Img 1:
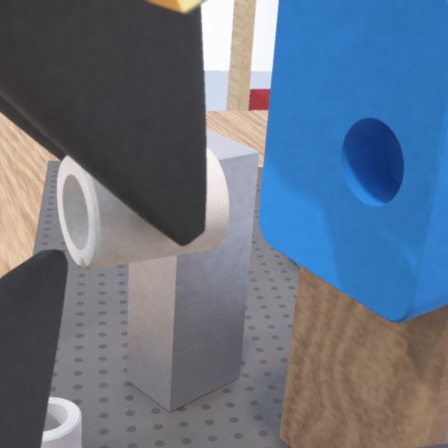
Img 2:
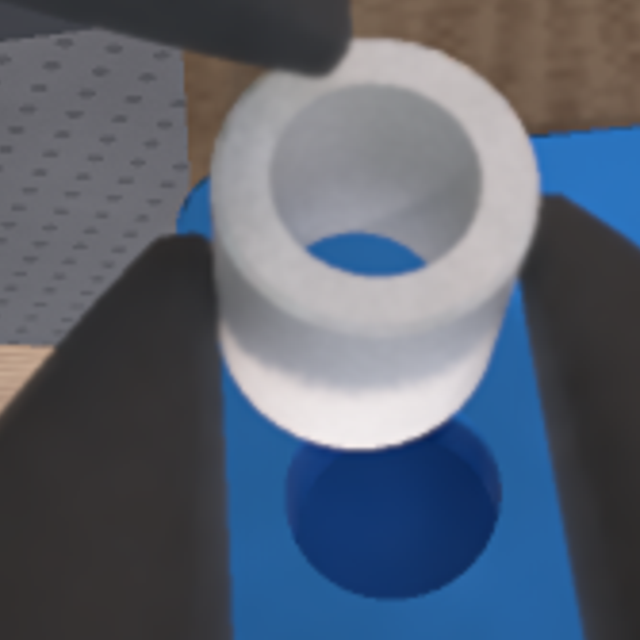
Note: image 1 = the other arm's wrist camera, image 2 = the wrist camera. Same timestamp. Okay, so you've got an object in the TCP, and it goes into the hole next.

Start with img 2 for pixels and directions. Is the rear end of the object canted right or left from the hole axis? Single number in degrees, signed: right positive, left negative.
5.4

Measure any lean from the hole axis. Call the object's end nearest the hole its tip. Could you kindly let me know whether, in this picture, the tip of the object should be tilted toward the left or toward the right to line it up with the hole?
The tip should be tilted toward the right.

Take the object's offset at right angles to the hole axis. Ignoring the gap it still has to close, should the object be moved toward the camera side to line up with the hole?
Yes
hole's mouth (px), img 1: [371, 162]
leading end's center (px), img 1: [203, 197]
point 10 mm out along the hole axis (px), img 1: [337, 167]
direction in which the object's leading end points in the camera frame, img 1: [0.77, -0.14, 0.62]
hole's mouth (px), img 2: [393, 492]
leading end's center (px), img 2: [358, 314]
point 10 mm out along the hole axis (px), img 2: [389, 461]
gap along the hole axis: 43.2 mm
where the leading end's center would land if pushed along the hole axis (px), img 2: [380, 482]
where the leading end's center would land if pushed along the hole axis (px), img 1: [373, 168]

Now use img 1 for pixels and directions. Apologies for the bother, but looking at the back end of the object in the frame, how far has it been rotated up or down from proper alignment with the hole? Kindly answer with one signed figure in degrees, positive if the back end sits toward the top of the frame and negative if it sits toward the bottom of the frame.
+2.6°

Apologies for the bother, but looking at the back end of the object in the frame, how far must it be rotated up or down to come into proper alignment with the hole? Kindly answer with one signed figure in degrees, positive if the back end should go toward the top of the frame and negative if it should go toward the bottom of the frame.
-2.6°
